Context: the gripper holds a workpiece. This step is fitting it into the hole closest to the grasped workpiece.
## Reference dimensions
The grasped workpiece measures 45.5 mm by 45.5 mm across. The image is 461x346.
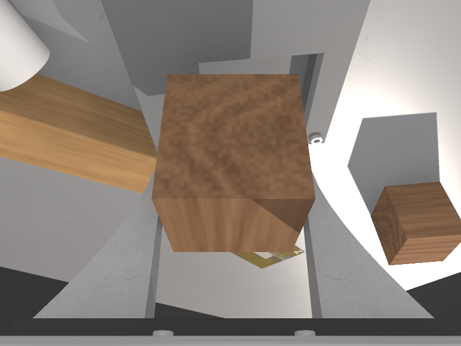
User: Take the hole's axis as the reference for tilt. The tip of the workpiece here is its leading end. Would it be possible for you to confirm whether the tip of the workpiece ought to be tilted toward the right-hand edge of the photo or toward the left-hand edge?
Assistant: It ought to be tilted toward the left-hand edge.

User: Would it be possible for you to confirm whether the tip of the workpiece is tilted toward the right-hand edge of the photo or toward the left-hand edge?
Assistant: It is tilted toward the right-hand edge.

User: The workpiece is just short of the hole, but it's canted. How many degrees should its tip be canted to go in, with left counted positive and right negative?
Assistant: +4.3°

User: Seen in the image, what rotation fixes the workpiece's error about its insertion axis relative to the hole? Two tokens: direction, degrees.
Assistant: anticlockwise 1.8

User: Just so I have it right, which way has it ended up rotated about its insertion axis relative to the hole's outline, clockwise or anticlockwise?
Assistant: Clockwise

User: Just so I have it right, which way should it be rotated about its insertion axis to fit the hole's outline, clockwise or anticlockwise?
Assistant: Anticlockwise

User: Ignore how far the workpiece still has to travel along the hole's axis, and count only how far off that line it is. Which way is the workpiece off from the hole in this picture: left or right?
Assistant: left

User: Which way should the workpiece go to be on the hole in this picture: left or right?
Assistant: right

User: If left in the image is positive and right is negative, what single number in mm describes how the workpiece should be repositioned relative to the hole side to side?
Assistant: -10.6 mm

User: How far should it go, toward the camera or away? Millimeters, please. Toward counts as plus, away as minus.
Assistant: -13.0 mm

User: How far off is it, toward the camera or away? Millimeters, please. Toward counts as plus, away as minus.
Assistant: +13.0 mm
